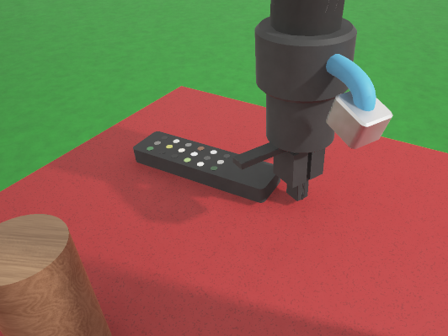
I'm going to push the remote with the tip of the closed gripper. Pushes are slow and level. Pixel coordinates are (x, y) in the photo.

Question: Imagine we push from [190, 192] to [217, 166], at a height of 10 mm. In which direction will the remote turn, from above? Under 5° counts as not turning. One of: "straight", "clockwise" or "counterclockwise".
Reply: counterclockwise
